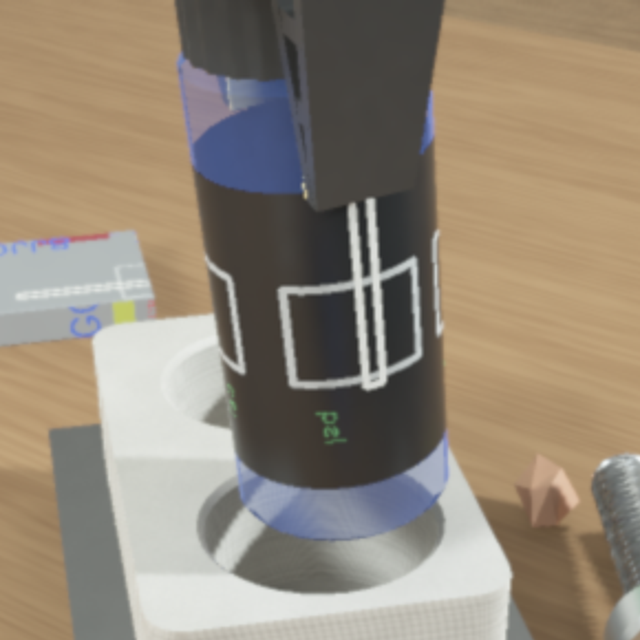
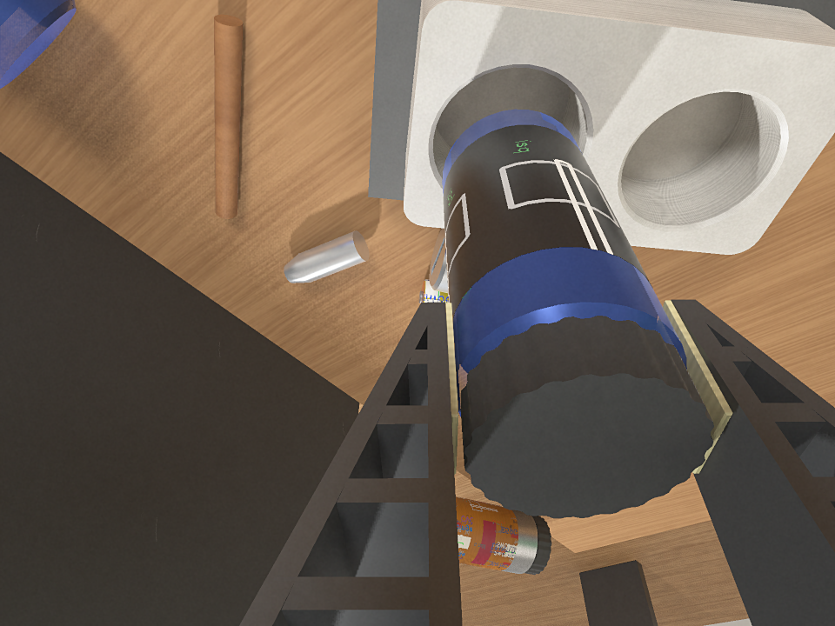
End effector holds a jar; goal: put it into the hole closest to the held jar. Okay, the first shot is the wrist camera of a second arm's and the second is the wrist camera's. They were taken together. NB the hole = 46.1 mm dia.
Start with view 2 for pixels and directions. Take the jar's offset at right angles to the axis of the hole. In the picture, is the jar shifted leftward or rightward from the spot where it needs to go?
It's shifted leftward.

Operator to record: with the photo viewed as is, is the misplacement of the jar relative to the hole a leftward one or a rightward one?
Leftward

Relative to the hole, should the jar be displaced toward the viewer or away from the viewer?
Toward the viewer

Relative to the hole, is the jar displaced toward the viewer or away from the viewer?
Away from the viewer

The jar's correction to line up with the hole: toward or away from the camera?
Toward

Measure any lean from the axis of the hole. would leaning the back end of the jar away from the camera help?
yes

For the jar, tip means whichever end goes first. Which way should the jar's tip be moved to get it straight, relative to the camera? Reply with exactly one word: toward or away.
toward

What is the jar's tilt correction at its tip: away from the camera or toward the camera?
The tip needs 5° toward the camera.
